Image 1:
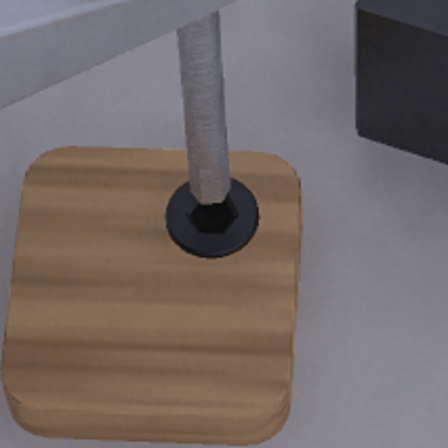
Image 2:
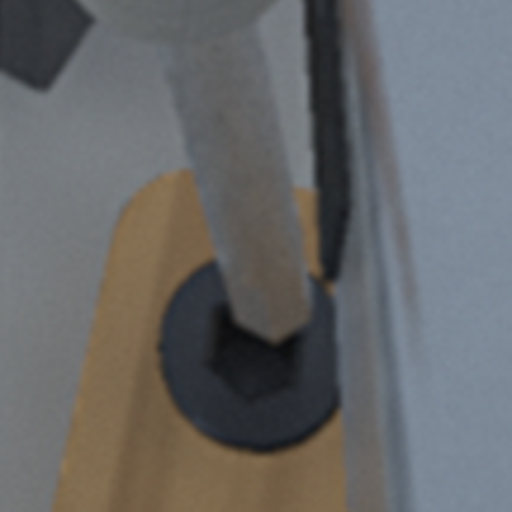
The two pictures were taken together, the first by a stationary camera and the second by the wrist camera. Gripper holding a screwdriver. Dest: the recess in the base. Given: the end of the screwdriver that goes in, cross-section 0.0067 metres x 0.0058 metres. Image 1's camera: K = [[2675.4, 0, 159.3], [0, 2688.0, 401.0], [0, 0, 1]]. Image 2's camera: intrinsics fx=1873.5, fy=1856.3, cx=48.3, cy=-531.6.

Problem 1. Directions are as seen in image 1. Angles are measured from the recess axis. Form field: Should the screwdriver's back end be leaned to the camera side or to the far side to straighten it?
The back end should be leaned 9° to the camera side.
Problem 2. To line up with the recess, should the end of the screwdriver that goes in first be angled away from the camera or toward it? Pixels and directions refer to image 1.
away
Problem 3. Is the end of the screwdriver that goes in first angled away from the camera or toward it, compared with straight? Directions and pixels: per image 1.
toward
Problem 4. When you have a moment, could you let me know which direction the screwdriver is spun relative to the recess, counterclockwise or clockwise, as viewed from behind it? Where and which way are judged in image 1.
Counterclockwise
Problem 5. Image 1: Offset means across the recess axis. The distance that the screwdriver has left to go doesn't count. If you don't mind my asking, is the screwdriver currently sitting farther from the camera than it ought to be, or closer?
closer
